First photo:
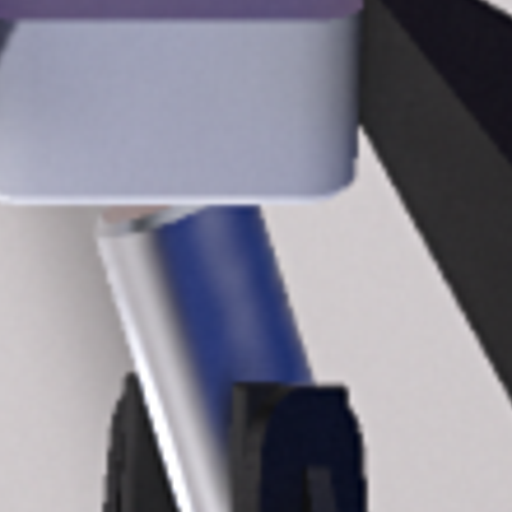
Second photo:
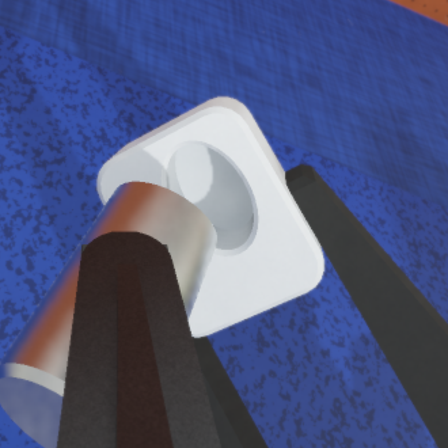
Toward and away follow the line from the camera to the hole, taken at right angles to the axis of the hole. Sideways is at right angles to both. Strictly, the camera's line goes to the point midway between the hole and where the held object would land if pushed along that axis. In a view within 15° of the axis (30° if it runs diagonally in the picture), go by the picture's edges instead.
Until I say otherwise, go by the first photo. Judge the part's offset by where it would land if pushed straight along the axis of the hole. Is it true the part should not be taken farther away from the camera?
Yes
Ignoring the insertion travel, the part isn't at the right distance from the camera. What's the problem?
It's too far from the camera.
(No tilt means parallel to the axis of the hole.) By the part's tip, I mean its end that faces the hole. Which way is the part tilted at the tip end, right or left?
Left
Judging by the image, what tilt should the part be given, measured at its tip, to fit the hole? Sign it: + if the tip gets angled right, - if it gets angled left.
18°
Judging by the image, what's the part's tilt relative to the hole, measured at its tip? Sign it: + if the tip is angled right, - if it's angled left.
-18°
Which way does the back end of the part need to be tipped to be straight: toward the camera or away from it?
The back end needs to be tipped away from the camera.
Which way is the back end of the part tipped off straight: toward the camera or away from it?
The back end is tipped toward the camera.
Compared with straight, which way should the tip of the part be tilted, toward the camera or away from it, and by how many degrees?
Toward the camera, 11°
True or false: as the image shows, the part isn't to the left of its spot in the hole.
True
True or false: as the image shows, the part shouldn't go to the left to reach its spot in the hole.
False
